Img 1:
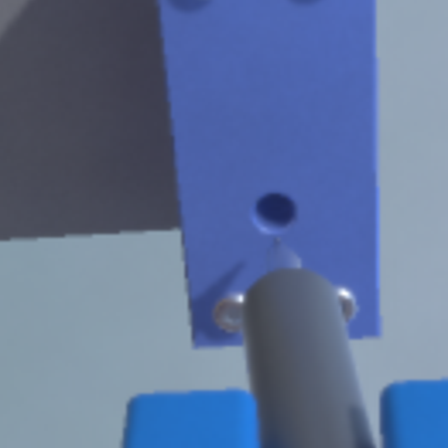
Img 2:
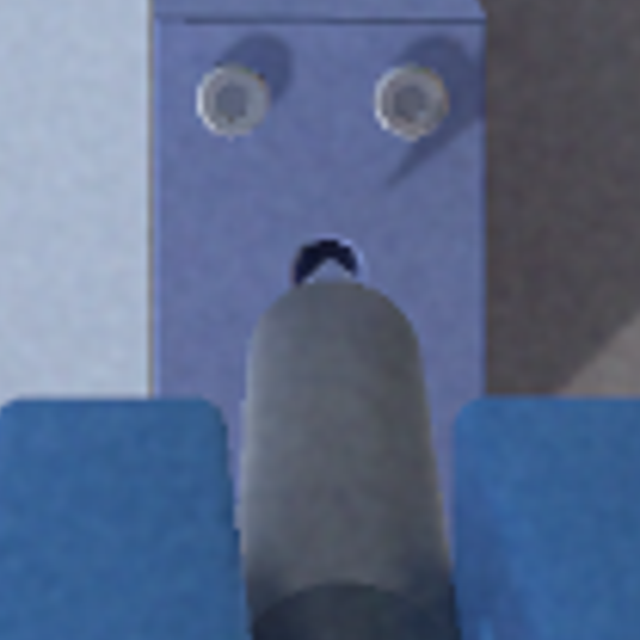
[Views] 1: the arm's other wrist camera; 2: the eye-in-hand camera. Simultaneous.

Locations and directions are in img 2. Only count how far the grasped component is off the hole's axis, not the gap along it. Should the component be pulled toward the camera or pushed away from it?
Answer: pushed
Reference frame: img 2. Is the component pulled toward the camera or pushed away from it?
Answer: pulled
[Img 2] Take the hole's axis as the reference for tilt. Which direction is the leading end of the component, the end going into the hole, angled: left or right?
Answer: right
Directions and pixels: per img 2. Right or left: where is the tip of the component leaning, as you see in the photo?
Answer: right
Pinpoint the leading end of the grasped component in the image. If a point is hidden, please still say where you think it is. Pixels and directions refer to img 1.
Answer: [276, 240]
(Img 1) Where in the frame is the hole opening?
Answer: [274, 213]
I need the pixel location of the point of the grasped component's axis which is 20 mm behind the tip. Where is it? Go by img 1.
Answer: [292, 326]
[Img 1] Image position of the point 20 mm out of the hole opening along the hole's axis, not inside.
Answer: [279, 298]
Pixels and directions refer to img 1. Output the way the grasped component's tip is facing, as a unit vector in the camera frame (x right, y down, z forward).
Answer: [-0.09, -0.60, 0.80]
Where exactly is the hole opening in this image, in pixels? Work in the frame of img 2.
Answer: [328, 274]
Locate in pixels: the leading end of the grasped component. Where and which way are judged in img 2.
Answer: [331, 263]
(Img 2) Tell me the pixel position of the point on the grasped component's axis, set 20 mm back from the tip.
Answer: [335, 386]
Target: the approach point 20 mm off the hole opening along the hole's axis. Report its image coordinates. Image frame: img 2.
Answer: [351, 393]
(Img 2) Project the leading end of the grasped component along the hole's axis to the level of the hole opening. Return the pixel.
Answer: [327, 248]
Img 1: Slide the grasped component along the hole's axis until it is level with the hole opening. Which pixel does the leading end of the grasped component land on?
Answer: [275, 227]
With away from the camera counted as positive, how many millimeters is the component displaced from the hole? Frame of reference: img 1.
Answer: 1.9 mm
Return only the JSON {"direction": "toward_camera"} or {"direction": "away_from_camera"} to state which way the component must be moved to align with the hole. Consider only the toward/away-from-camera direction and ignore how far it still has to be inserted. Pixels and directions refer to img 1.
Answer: {"direction": "toward_camera"}
